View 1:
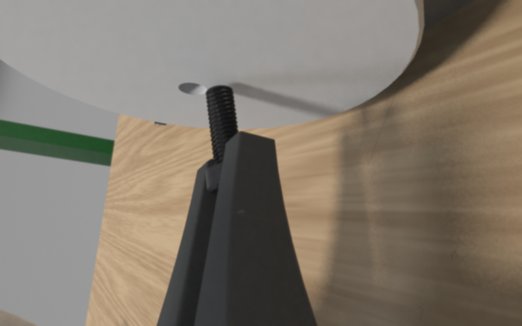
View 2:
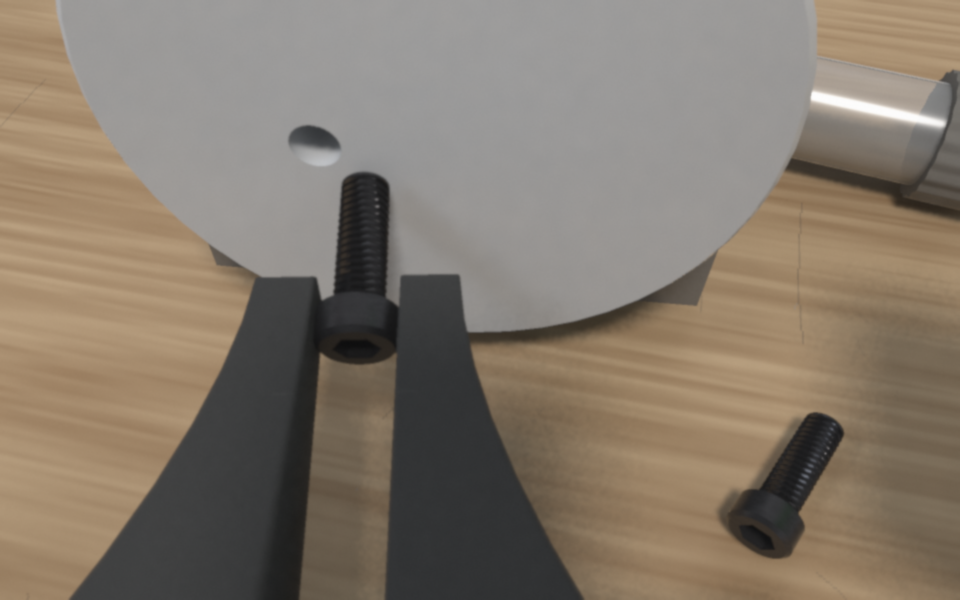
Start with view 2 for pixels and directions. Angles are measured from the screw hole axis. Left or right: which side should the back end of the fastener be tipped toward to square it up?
Left

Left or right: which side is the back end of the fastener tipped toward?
Right

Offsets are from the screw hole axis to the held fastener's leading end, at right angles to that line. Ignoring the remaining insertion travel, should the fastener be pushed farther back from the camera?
No.

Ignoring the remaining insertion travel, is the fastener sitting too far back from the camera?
Yes.

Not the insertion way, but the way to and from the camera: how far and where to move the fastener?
1.9 mm closer to the camera

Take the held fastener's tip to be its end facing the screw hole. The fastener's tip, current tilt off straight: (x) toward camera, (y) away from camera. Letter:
x

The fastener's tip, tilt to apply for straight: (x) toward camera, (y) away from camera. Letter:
y

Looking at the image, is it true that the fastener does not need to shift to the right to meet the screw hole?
Yes

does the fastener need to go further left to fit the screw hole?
yes
